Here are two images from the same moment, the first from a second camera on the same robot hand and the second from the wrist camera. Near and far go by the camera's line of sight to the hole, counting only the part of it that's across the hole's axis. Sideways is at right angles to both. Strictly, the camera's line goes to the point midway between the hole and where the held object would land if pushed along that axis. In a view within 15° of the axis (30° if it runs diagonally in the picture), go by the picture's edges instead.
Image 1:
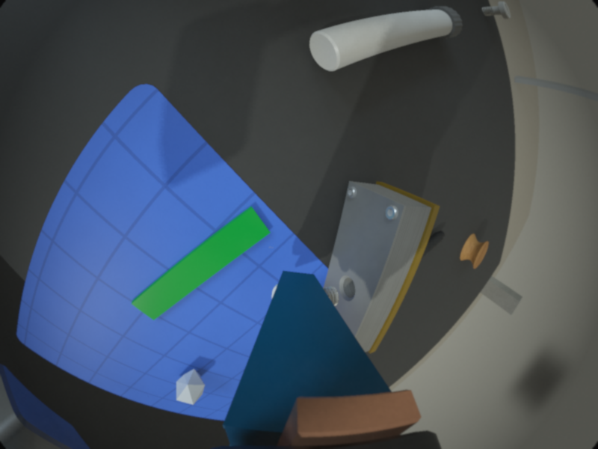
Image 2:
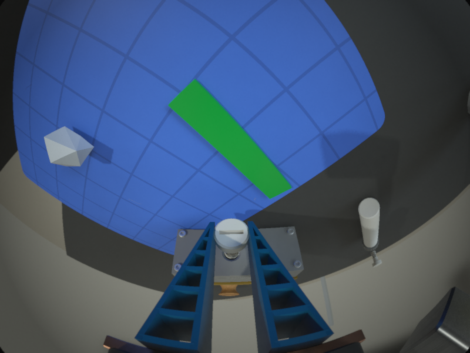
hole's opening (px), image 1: [346, 288]
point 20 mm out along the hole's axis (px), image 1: [319, 293]
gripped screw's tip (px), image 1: [333, 296]
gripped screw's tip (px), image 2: [231, 251]
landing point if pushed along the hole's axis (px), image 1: [351, 292]

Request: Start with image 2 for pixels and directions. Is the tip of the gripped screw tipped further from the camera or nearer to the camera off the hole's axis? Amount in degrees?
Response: 0°
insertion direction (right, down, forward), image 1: [0.90, -0.01, 0.44]
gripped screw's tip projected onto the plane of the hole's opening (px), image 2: [232, 257]
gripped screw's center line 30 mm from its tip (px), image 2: [231, 234]

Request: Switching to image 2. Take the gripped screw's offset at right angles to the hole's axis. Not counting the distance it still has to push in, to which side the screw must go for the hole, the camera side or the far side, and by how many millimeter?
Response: To the far side, 5 mm.

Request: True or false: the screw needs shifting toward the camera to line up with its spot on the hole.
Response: False
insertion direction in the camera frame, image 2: [-0.01, 0.72, 0.70]
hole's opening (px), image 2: [231, 252]
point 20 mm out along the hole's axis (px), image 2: [231, 243]
